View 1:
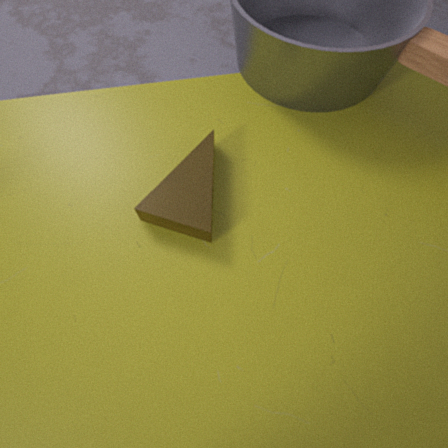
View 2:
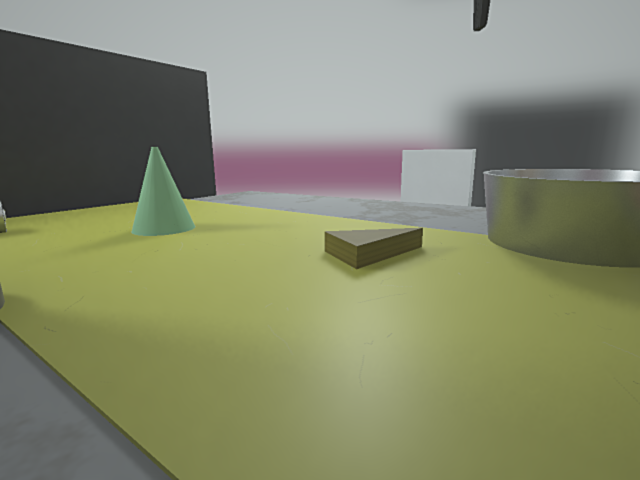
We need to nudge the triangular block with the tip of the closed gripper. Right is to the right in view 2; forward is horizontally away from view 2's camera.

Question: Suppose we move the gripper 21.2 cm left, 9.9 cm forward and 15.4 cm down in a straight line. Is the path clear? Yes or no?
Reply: No
